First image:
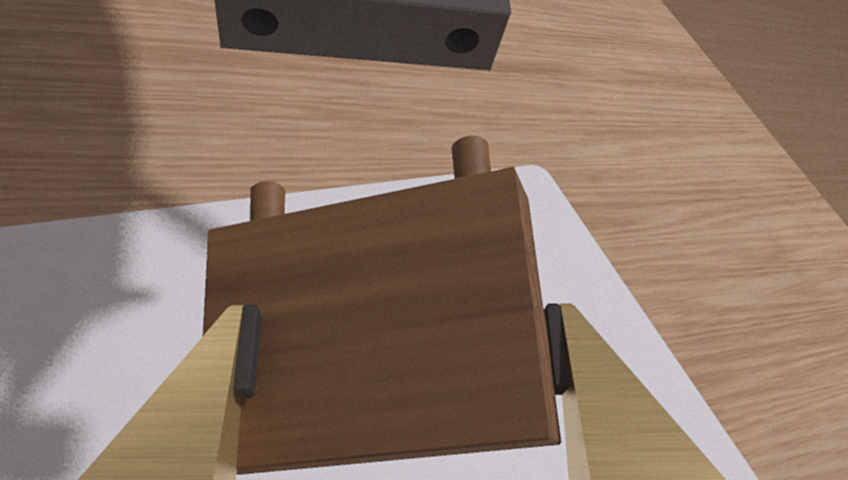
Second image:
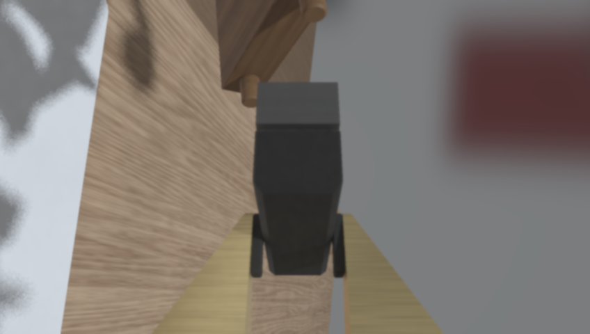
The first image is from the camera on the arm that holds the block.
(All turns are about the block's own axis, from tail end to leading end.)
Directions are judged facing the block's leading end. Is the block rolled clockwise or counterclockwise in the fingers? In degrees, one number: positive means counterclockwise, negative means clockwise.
-19.8

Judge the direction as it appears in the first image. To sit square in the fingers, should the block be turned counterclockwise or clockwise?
clockwise
